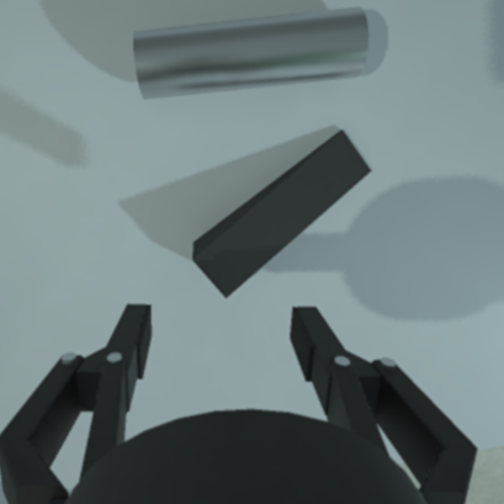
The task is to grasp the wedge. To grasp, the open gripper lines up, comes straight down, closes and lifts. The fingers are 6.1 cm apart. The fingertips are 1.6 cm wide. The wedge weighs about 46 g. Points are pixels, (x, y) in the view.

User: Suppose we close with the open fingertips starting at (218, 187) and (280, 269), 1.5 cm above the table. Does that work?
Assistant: Yes.
